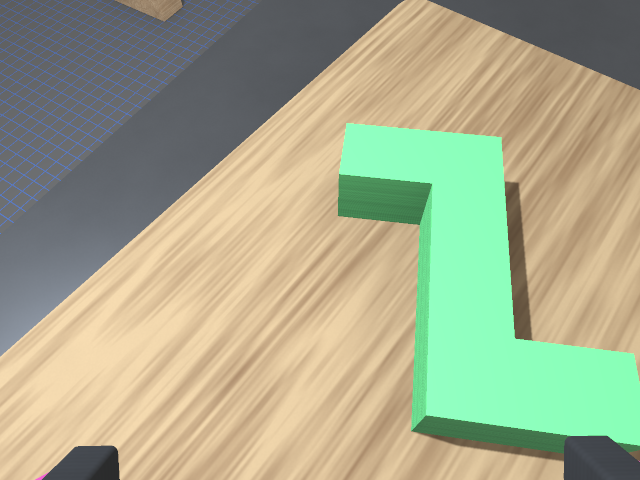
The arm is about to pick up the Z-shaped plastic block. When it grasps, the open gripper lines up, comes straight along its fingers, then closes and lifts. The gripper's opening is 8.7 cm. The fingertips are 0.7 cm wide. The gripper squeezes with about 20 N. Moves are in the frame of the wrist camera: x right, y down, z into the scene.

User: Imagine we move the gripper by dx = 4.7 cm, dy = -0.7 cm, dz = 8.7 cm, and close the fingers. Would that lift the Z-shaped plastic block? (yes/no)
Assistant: no

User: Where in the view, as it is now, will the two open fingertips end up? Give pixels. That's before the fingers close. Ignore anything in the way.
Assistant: [338, 338] and [567, 333]
